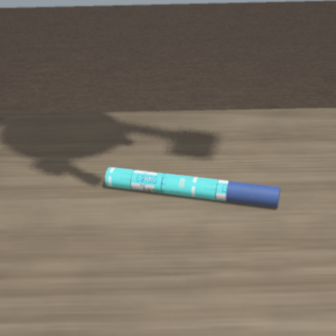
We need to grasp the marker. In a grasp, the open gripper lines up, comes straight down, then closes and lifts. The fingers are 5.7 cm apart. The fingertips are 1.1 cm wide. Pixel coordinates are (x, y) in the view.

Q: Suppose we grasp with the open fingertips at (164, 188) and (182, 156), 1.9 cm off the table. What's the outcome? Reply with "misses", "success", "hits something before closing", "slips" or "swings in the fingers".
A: misses
